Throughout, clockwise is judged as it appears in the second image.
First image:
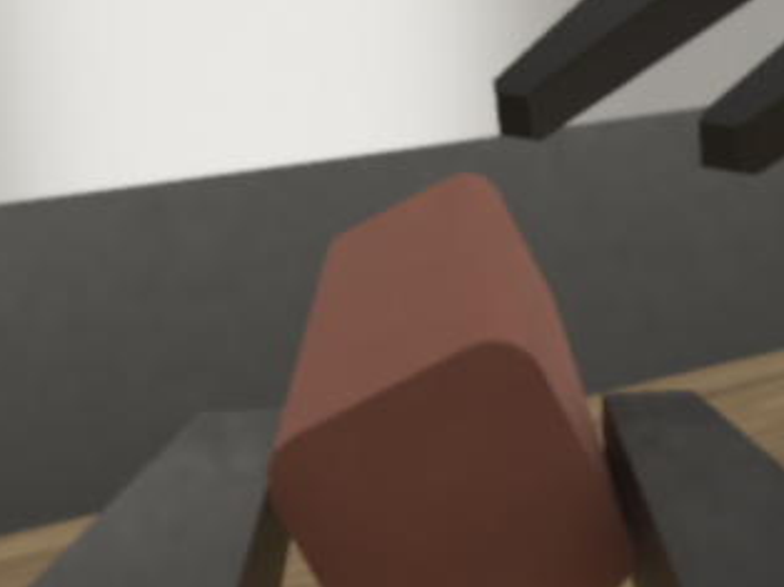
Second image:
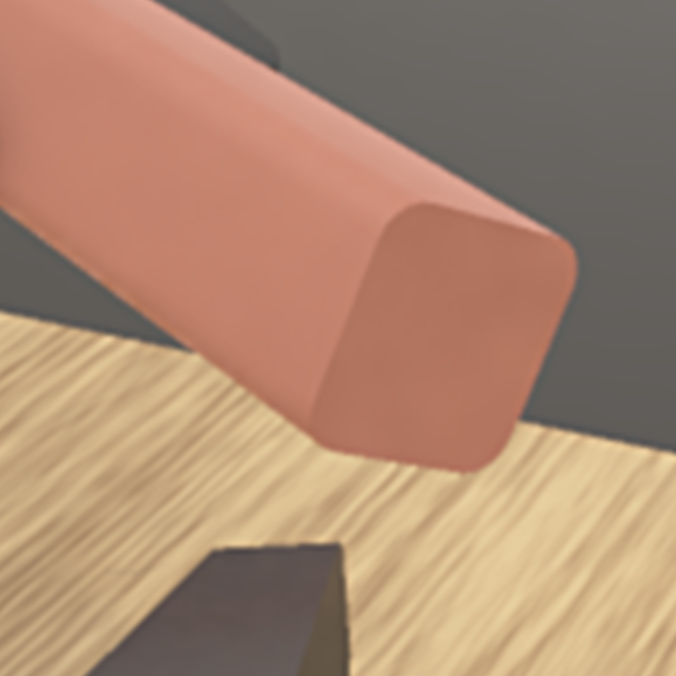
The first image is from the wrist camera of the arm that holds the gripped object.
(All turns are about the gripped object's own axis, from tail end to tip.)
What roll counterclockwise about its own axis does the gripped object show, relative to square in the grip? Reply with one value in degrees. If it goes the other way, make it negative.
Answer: -25

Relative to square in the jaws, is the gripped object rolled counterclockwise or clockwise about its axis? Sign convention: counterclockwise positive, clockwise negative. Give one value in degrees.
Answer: -25

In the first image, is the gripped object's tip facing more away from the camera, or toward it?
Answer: Away

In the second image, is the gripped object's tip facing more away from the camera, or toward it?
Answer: Toward
